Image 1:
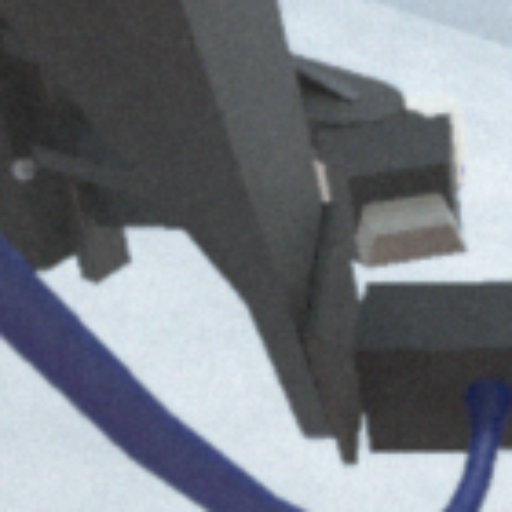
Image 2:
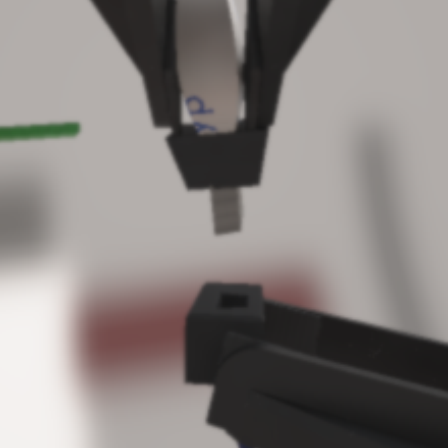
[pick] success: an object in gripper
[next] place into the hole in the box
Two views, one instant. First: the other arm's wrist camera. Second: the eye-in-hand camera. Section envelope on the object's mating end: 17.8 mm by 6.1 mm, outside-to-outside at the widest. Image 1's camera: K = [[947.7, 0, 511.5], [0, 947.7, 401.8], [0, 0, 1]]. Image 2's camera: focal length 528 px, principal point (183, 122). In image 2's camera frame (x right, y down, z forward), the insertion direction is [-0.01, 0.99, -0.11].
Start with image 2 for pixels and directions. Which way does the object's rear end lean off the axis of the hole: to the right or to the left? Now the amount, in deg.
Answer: left, 6°

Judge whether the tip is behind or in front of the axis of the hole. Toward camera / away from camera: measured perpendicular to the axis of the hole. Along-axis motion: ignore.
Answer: in front

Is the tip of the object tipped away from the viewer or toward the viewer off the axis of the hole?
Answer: away

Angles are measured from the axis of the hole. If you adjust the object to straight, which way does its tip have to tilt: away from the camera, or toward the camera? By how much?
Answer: Toward the camera, 14 degrees

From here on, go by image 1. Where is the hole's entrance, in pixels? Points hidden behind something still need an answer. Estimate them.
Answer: (490, 323)

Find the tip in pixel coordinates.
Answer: (415, 245)

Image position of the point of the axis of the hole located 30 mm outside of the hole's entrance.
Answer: (493, 215)

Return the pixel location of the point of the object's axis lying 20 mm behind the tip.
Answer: (397, 194)

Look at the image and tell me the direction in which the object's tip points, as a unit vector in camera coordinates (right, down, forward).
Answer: [0.24, 0.58, -0.78]

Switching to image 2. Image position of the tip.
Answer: (230, 223)

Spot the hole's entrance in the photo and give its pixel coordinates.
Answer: (232, 300)

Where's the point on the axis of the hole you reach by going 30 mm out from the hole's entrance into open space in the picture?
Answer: (233, 188)

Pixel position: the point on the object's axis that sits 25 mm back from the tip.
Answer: (220, 125)

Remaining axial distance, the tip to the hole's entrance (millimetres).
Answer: 21.2 mm

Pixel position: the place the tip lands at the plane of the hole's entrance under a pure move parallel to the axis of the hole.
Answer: (230, 311)

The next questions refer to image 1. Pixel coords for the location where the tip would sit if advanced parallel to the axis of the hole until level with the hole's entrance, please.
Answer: (404, 324)

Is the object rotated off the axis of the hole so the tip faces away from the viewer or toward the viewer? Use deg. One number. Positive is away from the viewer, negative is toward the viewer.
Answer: -7

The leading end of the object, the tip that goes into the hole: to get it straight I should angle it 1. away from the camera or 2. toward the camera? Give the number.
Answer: 1
